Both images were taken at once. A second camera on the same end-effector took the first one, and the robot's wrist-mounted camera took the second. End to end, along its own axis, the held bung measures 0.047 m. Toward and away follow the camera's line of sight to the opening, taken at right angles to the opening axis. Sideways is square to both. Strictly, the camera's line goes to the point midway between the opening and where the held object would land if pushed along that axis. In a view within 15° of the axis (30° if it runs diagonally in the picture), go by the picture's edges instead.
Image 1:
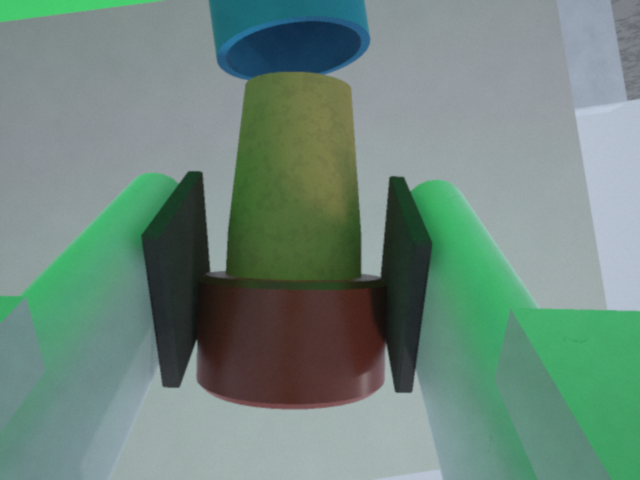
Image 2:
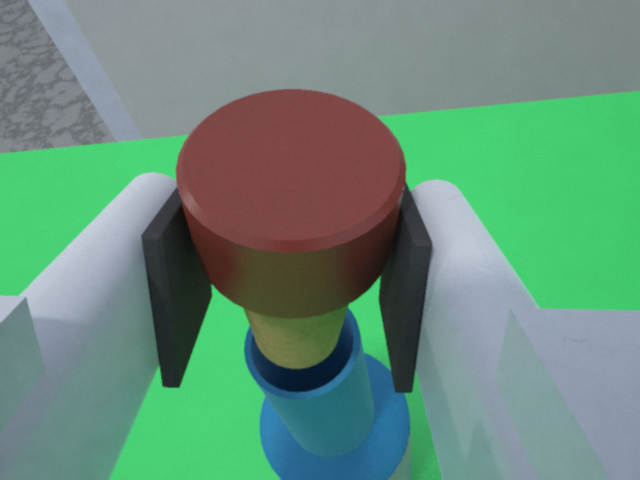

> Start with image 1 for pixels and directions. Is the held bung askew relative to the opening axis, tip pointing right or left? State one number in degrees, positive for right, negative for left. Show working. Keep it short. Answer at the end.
Tip at (298, 89)
30 mm back along its center line: (293, 275)
If it were straight, that would be at (325, 274)
The difference has a component of 31.2 px left
At about 6.27 px/mm, that's 31.2 / 6.27 = 5.0 mm
Its tail end leans asin(5.0 / 30) = 10° that way, so its tip points right
=> +10
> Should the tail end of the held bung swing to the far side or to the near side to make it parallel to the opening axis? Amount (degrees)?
Near side, 2 degrees
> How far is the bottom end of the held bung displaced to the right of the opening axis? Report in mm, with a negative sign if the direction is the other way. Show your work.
Tip at (298, 89), opening at (294, 53)
Gap along the axis ≈ 5.8 mm
Pushed straight in, it lands at (293, 54)
Its miss has a component of 0.6 px left
Scale that way ≈ 6.2 px/mm
Offset = 0.6 / 6.2 = 0.1 mm
=> -0.1
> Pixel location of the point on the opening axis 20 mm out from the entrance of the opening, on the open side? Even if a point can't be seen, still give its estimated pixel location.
(311, 176)
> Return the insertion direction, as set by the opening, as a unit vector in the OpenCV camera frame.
[-0.14, -0.99, 0.04]
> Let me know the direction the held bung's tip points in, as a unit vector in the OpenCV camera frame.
[0.02, -1.00, 0.00]
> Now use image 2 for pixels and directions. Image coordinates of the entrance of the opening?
(301, 341)
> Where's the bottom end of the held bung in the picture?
(297, 328)
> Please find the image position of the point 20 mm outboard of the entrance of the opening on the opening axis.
(282, 293)
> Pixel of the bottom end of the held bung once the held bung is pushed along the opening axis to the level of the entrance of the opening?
(302, 340)
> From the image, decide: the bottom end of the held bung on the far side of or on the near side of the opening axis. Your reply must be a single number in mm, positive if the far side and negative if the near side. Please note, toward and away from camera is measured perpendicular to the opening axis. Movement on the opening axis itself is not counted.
0.0
